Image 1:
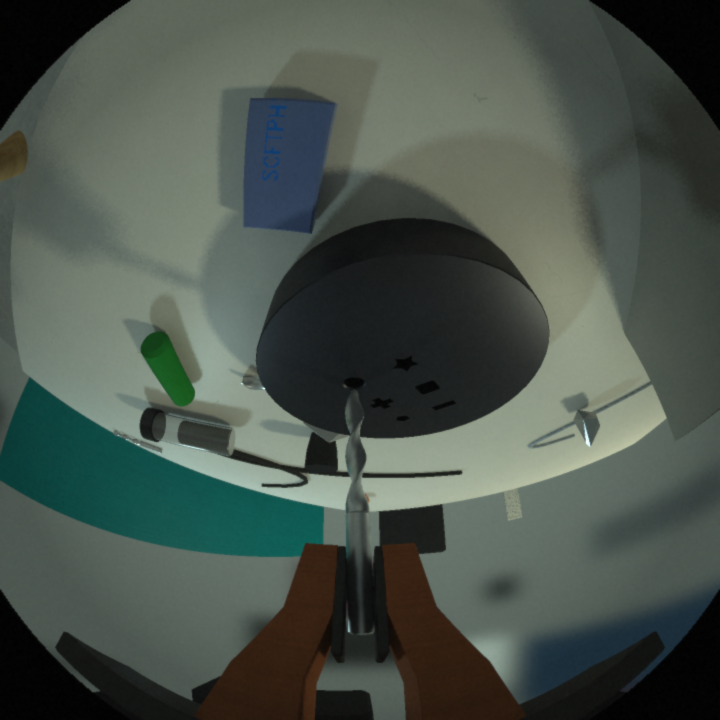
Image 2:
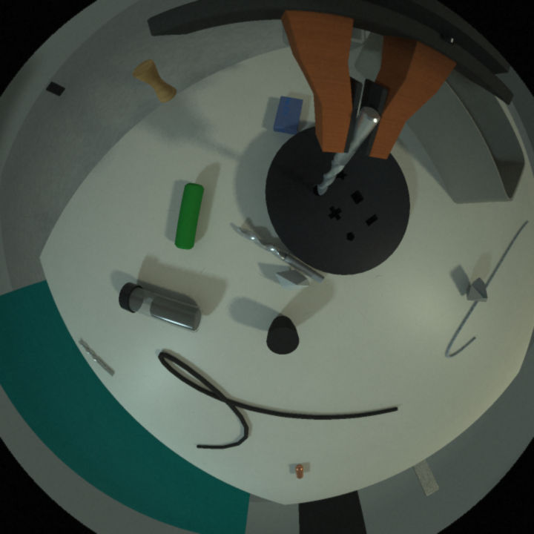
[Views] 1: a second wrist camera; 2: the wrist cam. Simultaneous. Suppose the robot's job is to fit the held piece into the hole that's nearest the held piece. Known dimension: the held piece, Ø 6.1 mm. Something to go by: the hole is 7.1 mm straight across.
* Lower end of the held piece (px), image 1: [354, 395]
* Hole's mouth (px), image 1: [354, 383]
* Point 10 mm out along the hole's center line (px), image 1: [354, 410]
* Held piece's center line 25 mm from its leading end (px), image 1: [356, 463]
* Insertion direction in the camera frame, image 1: [-0.01, -0.80, 0.60]
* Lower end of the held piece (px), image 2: [320, 190]
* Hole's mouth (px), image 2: [318, 190]
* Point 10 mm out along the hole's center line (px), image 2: [322, 186]
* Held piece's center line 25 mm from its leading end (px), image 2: [331, 173]
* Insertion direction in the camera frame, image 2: [0.05, -0.19, 0.98]
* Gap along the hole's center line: 3.8 mm
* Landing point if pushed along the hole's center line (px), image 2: [318, 191]
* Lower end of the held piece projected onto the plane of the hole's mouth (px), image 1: [354, 385]
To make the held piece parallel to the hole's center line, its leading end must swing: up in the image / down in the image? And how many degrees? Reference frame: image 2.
9° up
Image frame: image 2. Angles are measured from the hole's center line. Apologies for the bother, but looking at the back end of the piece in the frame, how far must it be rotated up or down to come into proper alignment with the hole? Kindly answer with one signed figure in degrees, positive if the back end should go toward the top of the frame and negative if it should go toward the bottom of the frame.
-9°
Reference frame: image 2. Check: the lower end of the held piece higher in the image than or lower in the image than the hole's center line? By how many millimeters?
1.2 mm lower
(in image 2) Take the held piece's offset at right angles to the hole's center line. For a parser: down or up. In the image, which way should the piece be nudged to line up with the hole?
up
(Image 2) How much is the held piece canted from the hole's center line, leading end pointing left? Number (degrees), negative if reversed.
1
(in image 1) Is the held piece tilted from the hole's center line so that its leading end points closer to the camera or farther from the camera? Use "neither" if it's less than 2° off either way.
Farther
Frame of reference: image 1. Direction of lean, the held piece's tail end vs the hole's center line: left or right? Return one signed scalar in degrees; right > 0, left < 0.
1
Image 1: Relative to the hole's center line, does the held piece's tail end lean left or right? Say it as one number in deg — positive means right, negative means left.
1
